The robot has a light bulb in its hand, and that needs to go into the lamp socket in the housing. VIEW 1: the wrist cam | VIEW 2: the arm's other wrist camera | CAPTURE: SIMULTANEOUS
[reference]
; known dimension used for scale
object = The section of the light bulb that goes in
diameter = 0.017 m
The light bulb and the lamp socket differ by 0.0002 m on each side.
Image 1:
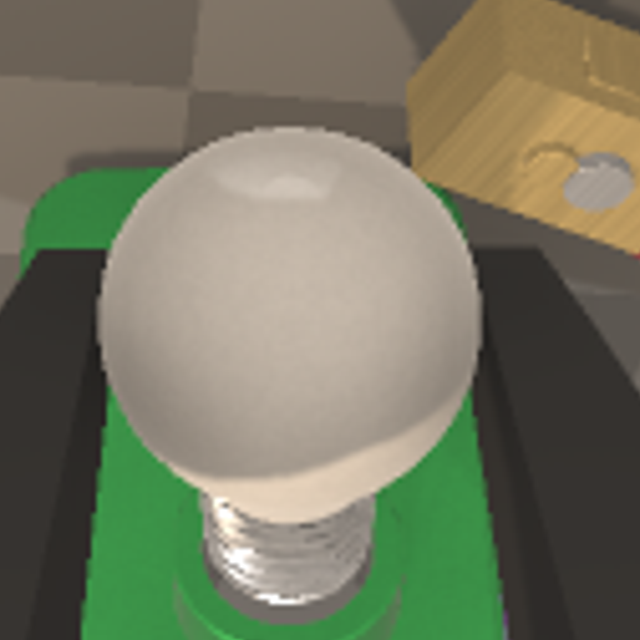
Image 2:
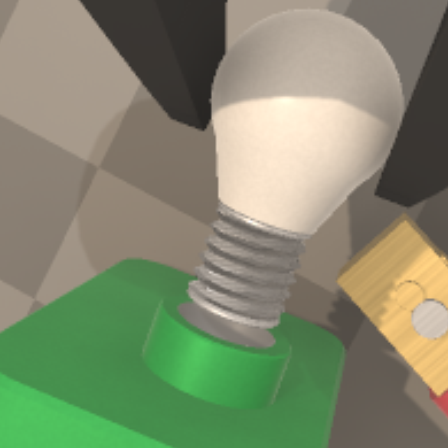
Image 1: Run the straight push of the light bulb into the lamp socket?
Yes. It's lined up and straight, so guide it straight in.
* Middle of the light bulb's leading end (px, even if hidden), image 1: [288, 531]
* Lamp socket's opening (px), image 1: [287, 545]
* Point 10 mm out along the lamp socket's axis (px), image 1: [288, 495]
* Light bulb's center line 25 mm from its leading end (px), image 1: [289, 393]
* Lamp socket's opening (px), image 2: [226, 324]
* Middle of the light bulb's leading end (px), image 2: [232, 308]
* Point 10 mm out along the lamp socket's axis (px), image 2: [246, 269]
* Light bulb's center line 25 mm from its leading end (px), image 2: [282, 169]
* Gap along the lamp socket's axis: 2.9 mm
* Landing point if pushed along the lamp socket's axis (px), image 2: [226, 324]
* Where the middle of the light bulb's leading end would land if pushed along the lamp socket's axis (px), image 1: [287, 545]
